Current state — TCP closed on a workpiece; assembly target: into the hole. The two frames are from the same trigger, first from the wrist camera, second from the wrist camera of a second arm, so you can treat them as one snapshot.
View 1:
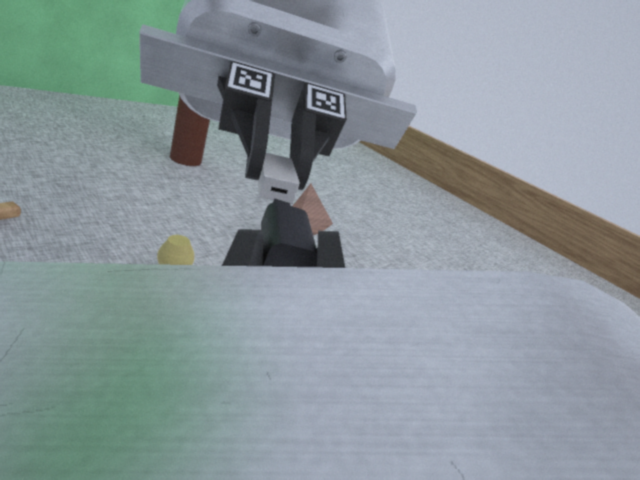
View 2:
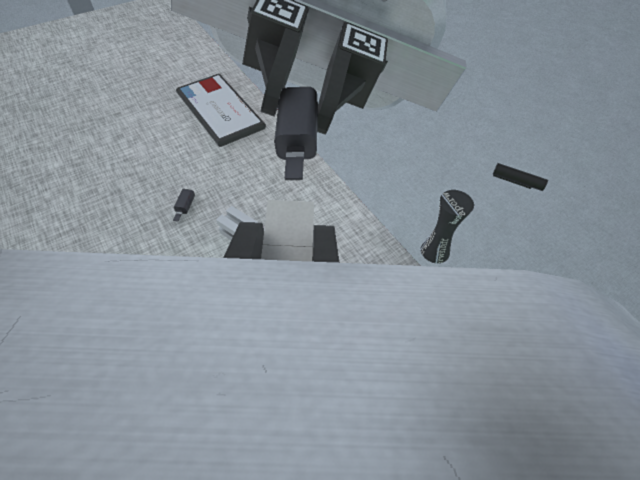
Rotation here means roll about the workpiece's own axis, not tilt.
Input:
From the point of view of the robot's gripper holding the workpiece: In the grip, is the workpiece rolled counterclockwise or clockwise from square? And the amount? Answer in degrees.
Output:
Clockwise, 20.3 degrees
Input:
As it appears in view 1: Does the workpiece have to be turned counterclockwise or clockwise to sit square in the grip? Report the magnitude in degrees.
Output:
Counterclockwise, 20.3 degrees
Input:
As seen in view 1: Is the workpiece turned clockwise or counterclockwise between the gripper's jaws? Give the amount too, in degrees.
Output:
Clockwise, 20.3 degrees
